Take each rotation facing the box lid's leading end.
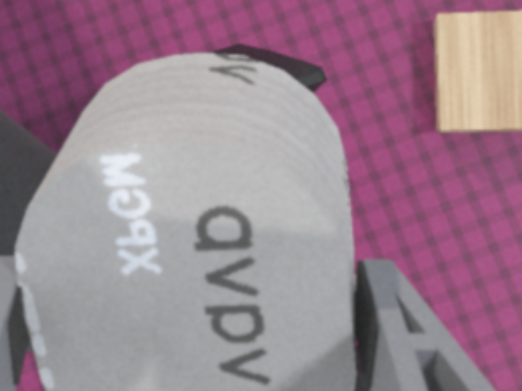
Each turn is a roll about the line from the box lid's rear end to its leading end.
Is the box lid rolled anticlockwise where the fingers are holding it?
no
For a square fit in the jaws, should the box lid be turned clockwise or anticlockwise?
anticlockwise
